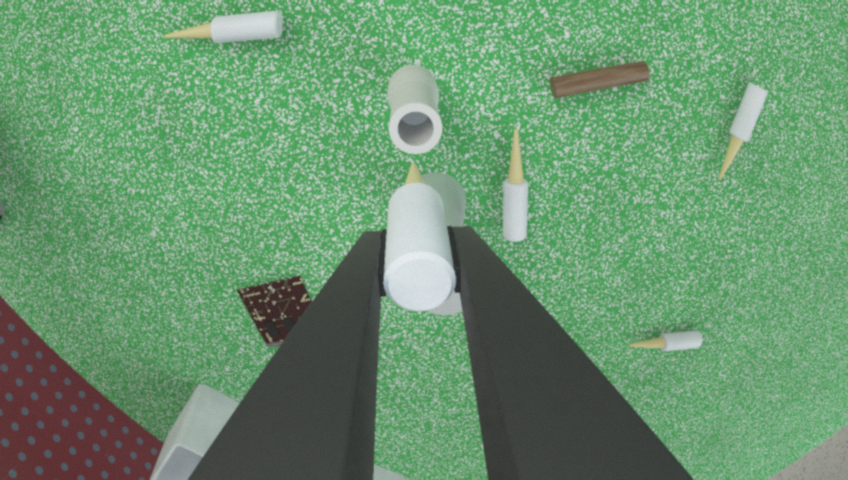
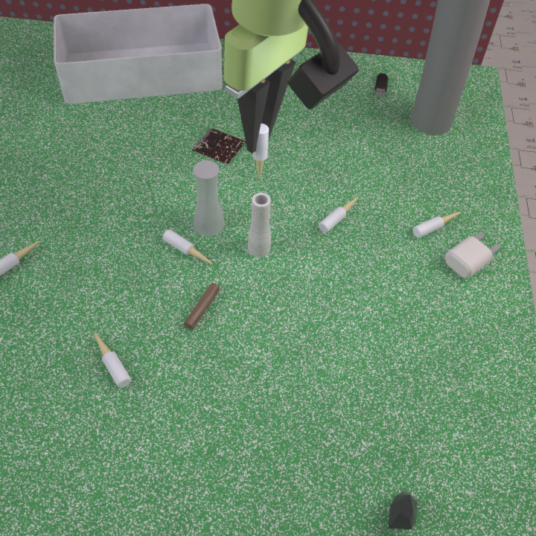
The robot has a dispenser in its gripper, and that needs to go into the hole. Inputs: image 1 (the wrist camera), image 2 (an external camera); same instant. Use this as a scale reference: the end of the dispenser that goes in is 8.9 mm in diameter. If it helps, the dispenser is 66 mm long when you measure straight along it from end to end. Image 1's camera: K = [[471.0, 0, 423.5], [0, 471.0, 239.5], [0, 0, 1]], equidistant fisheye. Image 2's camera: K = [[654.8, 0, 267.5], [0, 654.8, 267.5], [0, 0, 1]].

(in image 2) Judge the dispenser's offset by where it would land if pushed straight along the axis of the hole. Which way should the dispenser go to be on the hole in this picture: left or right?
right
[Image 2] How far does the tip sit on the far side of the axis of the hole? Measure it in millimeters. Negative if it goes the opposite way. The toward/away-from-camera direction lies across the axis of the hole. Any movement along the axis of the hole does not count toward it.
4
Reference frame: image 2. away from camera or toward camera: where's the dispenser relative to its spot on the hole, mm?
away from camera, 4 mm
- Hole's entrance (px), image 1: [415, 128]
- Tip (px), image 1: [413, 166]
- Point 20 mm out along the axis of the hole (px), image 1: [416, 145]
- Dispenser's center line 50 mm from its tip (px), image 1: [417, 244]
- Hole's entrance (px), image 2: [261, 199]
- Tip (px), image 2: [259, 178]
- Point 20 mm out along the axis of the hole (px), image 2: [261, 186]
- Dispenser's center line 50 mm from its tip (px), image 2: [260, 141]
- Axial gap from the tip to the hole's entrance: 27 mm
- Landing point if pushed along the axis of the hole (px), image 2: [258, 196]
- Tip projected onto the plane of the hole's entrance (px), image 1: [412, 141]
